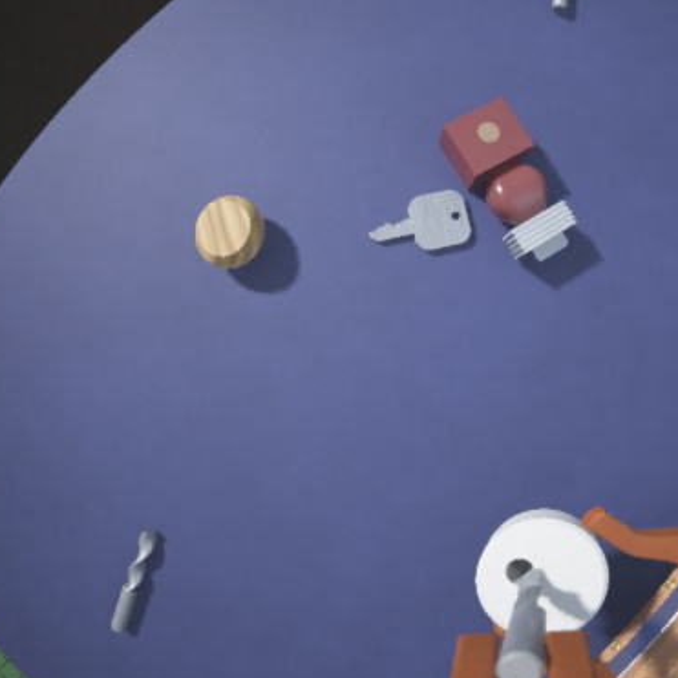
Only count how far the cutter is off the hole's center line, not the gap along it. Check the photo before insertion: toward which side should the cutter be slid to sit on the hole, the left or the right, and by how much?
The left, 4.4 mm

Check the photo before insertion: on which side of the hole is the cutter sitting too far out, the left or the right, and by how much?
The right, 4.4 mm

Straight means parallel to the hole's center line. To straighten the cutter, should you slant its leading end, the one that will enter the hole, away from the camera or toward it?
toward

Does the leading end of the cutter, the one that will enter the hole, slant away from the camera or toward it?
away

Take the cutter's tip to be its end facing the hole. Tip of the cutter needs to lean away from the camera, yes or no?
No

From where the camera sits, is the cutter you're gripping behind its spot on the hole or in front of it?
Behind
